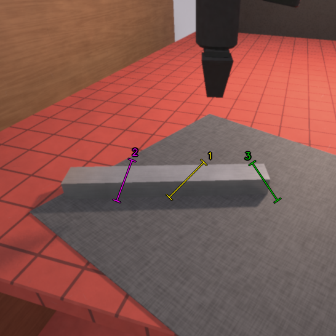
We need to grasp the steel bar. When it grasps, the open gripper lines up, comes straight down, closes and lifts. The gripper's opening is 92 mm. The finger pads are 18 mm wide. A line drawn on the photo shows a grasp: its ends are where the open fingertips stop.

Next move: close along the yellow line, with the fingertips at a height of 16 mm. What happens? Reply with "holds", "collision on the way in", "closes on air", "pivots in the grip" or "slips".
slips
